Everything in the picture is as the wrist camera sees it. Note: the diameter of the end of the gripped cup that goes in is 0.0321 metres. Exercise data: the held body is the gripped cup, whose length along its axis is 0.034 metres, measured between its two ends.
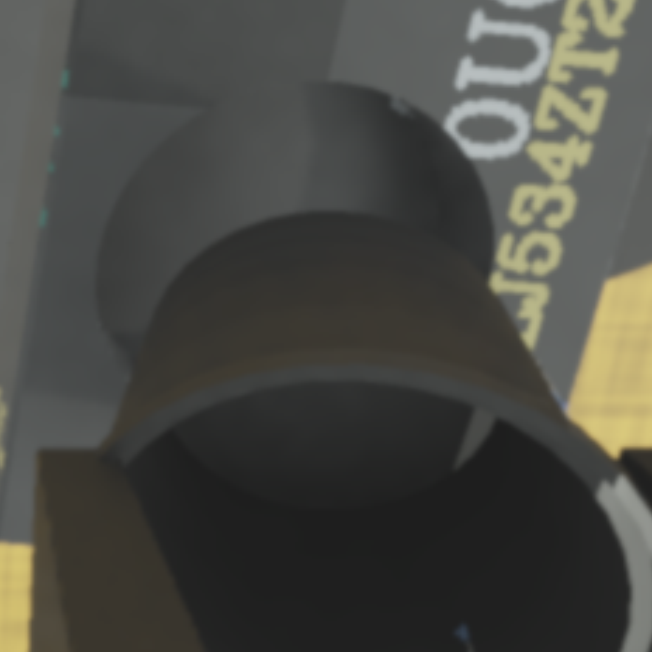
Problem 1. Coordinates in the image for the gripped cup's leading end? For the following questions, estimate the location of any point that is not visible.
(324, 368)
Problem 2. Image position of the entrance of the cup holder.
(293, 272)
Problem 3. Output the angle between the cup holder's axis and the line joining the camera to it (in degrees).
28°
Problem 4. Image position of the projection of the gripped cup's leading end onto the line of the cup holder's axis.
(336, 324)
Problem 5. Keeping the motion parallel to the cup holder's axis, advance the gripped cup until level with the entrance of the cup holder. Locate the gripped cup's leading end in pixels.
(283, 314)
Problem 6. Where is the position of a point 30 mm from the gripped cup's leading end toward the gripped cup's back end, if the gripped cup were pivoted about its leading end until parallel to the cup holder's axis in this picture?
(462, 551)
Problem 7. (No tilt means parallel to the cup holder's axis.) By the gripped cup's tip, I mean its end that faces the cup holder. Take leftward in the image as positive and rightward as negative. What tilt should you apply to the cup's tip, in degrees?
15°
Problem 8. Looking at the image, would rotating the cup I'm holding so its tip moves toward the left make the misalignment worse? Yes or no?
No
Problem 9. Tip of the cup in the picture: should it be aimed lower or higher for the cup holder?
lower
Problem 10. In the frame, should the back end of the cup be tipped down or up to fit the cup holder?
up
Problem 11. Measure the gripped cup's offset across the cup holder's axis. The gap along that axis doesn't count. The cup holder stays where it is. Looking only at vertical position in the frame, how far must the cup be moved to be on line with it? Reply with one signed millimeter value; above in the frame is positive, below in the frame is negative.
+4 mm
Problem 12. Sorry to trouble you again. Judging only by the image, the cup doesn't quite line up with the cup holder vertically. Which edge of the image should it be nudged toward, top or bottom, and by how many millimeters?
Top, 4 mm
